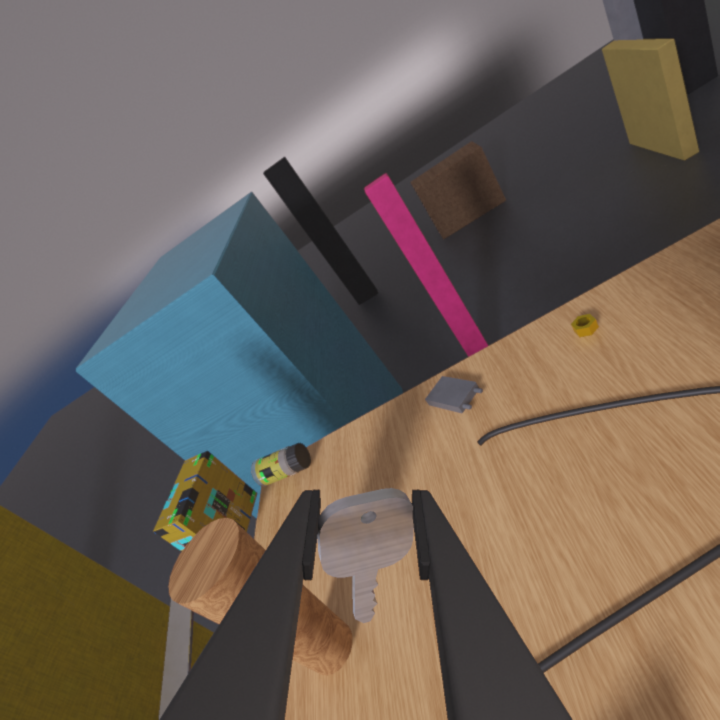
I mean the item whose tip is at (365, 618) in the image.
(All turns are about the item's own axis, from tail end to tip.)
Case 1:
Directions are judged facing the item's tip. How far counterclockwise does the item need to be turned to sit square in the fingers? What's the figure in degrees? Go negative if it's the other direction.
17

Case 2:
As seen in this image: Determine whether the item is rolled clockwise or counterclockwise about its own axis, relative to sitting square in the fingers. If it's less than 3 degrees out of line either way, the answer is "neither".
Counterclockwise
